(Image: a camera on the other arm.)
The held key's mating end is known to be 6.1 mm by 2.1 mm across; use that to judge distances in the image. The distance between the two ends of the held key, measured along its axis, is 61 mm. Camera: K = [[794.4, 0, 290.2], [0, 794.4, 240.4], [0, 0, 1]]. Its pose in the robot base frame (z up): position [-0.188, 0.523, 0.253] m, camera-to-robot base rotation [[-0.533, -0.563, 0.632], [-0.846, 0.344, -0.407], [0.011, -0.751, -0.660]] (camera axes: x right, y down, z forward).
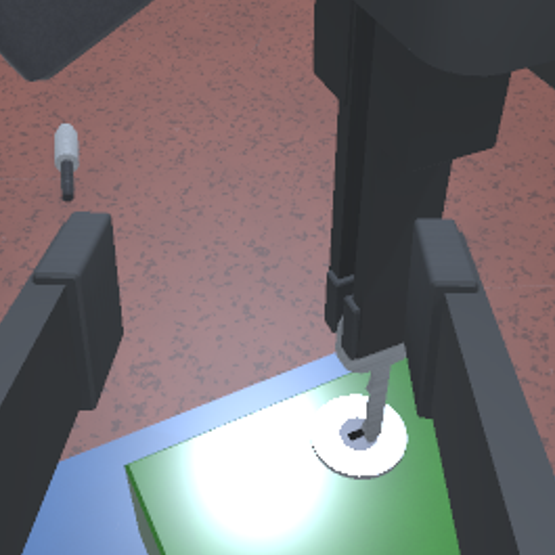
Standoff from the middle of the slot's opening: 1.2 mm
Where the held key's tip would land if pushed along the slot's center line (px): (369, 442)
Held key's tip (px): (369, 440)
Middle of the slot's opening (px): (358, 433)
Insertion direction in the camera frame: [-0.01, 0.75, 0.66]
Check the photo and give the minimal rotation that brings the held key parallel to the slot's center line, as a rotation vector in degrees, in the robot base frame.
[-2, -2, 0]
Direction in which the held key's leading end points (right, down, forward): [-0.02, 0.78, 0.62]
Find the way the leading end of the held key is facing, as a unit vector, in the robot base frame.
[-0.04, 0.04, -1.00]
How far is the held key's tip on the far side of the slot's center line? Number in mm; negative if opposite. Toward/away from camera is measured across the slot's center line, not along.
-2.6
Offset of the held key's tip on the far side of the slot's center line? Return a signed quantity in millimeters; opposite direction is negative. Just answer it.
-2.6
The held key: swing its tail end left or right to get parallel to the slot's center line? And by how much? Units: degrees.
0 degrees
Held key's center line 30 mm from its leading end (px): (378, 372)
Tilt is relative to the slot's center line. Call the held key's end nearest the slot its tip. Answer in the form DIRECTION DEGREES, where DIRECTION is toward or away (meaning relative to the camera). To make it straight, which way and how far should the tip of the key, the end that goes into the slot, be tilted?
away 3
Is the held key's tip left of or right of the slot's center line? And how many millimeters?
Right, 3.5 mm
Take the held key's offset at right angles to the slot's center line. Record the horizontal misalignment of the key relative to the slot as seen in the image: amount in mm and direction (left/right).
3.5 mm right
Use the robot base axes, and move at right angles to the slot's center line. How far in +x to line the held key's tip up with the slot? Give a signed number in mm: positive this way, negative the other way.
+4.2
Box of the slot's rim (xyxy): [346, 425, 370, 441]
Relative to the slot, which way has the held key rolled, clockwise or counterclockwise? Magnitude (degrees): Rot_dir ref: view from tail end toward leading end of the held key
Unclear from this view: somewhere between 8 degrees clockwise and 22 degrees counterclockwise. A closer look or another angle would help.
